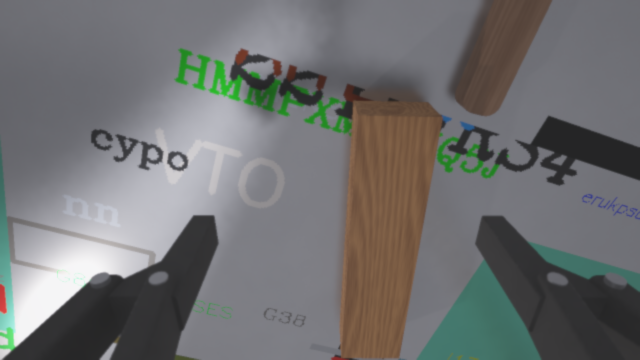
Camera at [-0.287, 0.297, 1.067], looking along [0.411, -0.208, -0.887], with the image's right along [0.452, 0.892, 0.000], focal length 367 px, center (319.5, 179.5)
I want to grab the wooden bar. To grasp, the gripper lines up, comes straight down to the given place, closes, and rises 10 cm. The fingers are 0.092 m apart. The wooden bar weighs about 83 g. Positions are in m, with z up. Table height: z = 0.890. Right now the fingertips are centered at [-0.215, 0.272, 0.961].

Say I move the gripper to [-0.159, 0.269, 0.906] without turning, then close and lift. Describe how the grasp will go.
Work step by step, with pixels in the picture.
Open fingertips: [296, 249] and [463, 249]
Their height above the table: 0.016 m
Way in: clear.
The fingers overlap it by 0.008 m from their tips.
Width at the pads: 0.036 m
Once gripped, the pads press on it head-on.
Weight: about 83 g
Center of mass: [379, 245], 0.001 m horizontally from the middle of where it's gripped
The pads can hold that.
Answer: It's held firmly, and lifts cleanly.
